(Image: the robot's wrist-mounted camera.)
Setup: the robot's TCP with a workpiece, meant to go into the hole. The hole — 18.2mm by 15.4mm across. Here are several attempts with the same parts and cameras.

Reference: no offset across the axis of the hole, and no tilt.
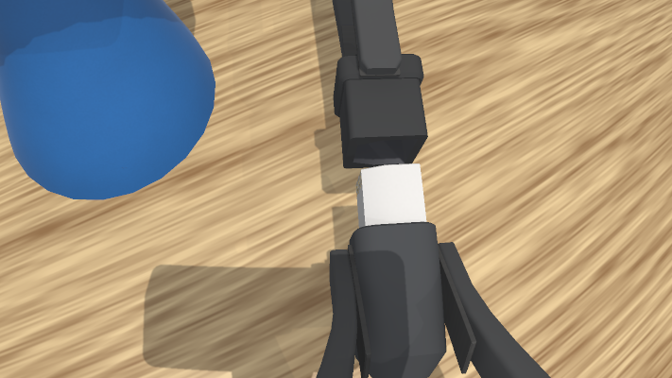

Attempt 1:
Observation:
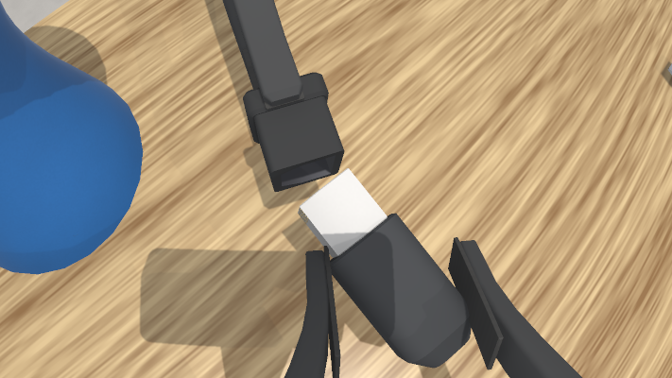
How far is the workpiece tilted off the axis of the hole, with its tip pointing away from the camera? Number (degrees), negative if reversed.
-7
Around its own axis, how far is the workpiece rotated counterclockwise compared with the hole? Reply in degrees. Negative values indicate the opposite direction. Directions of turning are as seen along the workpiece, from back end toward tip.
0
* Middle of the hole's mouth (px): [307, 172]
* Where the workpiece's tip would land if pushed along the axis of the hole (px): [310, 160]
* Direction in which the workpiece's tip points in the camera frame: [-0.61, -0.76, 0.23]

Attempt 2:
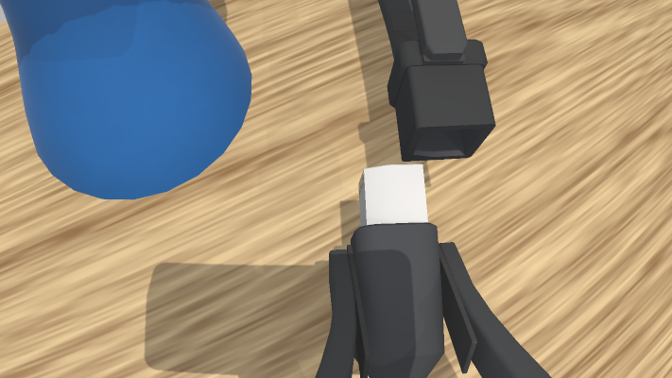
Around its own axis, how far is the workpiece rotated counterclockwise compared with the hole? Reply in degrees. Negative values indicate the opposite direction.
-1
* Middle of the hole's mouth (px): [446, 144]
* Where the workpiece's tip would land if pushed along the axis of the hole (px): [386, 160]
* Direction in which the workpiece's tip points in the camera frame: [0.00, -0.91, 0.42]

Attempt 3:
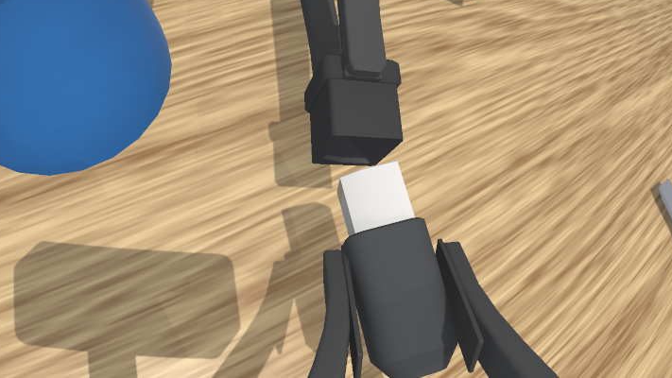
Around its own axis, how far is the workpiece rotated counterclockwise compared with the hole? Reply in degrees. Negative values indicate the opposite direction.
13
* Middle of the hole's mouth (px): [355, 152]
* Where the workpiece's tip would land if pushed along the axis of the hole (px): [362, 145]
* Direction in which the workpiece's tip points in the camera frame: [-0.22, -0.88, 0.41]

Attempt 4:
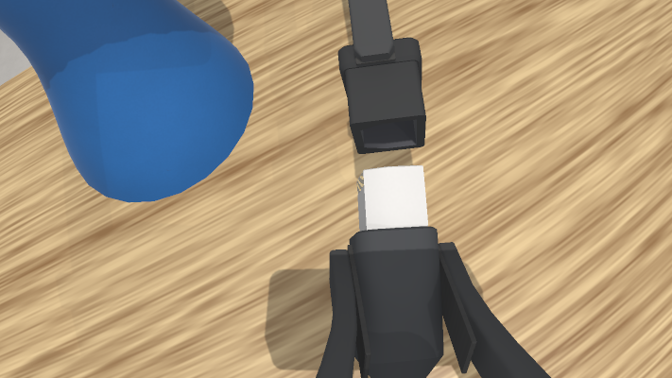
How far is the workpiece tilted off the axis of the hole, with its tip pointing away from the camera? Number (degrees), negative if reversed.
-5
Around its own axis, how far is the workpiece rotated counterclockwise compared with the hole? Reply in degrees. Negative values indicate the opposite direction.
-13
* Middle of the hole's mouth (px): [389, 136]
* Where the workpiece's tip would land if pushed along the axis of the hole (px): [382, 130]
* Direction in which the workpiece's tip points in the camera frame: [-0.02, -0.94, 0.33]

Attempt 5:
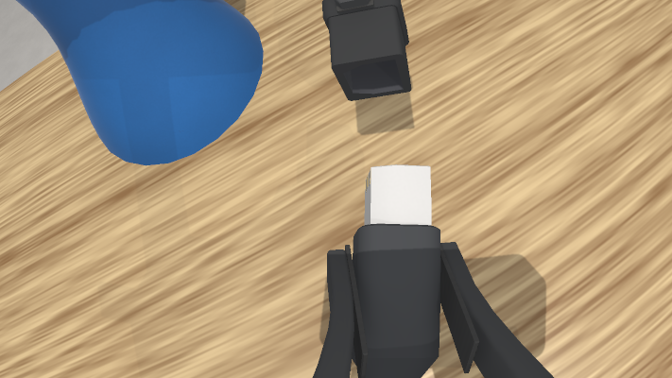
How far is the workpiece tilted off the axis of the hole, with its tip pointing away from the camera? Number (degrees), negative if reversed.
0
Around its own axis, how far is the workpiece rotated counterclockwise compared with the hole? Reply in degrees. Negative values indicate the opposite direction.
-18
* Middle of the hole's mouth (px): [373, 79]
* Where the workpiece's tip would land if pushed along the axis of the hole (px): [385, 77]
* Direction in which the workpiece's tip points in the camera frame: [0.07, -0.92, 0.39]

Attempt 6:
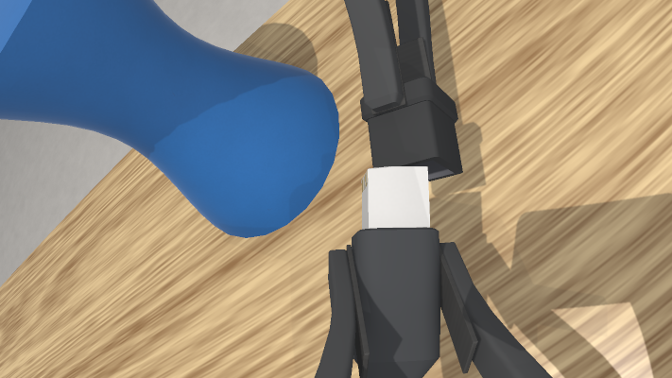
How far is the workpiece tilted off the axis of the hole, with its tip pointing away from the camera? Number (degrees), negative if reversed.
-2
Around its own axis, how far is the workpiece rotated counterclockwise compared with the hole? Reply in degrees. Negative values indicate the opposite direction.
-36
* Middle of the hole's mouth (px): [420, 173]
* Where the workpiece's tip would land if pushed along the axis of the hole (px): [390, 161]
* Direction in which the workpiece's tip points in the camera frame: [0.02, -0.94, 0.33]

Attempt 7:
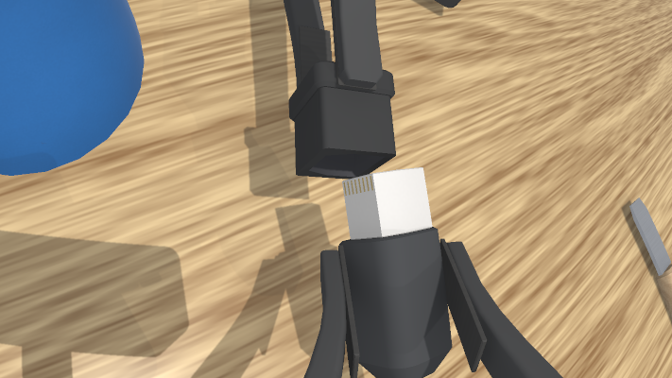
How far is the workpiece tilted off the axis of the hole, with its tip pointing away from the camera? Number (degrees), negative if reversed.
-13
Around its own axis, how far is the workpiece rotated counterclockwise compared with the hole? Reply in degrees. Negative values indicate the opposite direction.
-12
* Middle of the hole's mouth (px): [344, 165]
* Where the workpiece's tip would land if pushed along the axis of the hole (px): [377, 158]
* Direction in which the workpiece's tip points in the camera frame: [-0.13, -0.97, 0.20]
